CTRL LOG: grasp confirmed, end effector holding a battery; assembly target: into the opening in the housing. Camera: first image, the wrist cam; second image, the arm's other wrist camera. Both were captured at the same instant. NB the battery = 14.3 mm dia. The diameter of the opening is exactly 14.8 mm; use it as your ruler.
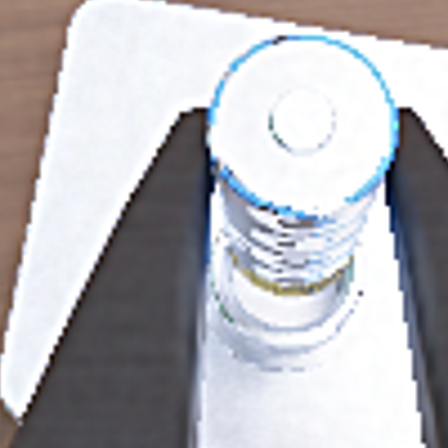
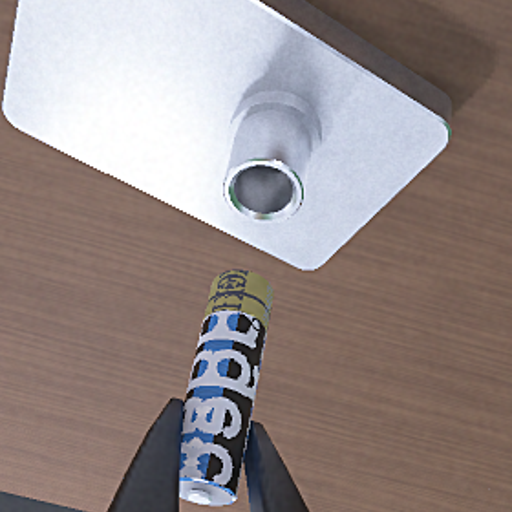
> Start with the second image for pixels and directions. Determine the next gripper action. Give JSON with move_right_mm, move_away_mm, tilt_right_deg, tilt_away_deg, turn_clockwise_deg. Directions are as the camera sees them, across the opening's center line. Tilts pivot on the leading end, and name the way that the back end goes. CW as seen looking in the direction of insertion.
{"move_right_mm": 0.0, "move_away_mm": 0.0, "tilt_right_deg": 0, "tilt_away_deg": 0, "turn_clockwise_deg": 0}
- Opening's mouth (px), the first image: (287, 268)
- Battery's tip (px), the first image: (291, 232)
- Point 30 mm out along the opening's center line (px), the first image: (291, 231)
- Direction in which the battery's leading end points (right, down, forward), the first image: [0.01, 0.17, 0.99]
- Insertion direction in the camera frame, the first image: [0.01, 0.16, 0.99]
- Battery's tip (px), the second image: (242, 290)
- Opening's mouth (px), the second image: (262, 194)
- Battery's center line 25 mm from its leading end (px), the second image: (223, 384)
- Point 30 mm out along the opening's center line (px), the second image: (242, 291)
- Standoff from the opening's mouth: 30 mm
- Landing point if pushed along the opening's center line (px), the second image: (262, 193)
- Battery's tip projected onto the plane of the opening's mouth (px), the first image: (287, 268)
